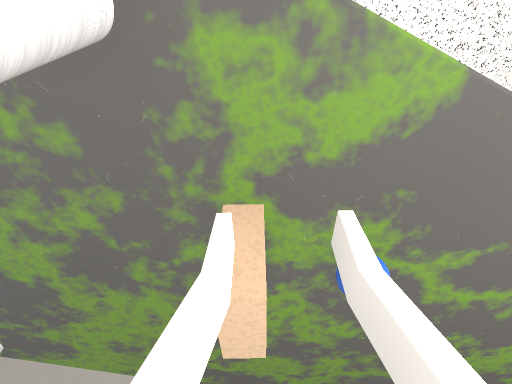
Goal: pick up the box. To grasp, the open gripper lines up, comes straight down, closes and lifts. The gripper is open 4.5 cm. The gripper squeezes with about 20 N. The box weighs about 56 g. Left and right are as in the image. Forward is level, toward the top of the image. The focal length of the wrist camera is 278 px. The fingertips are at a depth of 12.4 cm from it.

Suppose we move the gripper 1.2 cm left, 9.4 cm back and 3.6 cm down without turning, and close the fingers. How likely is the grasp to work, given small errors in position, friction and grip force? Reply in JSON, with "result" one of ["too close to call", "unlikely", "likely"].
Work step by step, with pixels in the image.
Open fingertips: (226, 281) and (286, 281)
Their height above the table: 4.6 cm
Way in: a finger hits the box at (218, 336).
Answer: {"result": "unlikely"}

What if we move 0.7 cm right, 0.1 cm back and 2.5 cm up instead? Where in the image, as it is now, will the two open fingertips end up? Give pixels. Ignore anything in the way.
(248, 279) and (368, 278)
